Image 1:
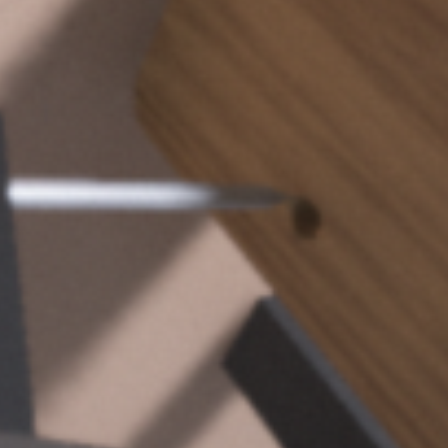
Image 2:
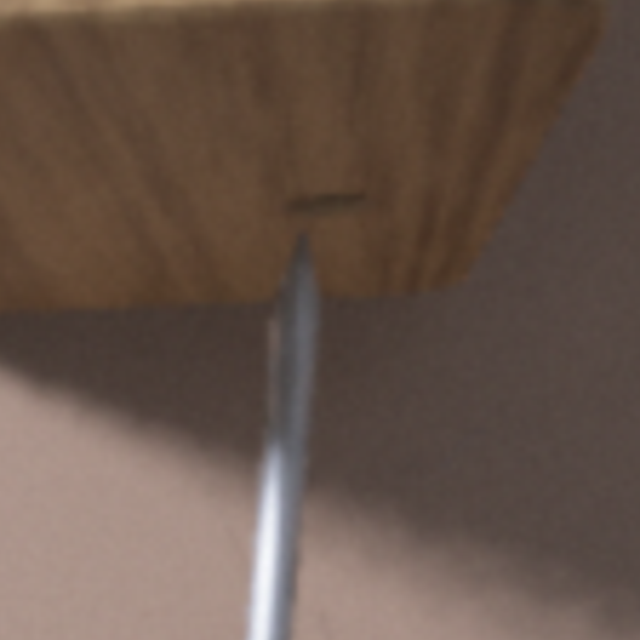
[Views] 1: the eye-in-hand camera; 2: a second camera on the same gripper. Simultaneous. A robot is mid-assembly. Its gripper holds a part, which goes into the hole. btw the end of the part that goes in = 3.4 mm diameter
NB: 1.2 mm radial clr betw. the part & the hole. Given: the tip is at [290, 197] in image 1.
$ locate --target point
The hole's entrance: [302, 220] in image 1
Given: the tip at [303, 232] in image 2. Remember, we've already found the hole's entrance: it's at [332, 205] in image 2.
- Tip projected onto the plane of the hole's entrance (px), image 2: [302, 214]
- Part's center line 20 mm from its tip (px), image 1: [183, 196]
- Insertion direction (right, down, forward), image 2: [-0.03, -1.00, -0.05]

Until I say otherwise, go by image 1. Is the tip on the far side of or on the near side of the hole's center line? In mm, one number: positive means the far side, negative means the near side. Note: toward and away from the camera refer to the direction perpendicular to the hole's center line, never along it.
0.2

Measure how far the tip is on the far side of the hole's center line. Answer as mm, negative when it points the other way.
0.2
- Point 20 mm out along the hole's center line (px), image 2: [340, 480]
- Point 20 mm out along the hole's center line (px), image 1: [188, 231]
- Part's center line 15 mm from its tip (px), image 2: [286, 433]

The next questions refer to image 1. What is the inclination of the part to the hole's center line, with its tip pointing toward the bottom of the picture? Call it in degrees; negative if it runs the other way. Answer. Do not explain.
4
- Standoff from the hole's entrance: 1.3 mm
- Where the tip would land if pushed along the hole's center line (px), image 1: [297, 196]

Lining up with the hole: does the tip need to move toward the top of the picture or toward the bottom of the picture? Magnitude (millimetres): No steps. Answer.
3.4 mm down
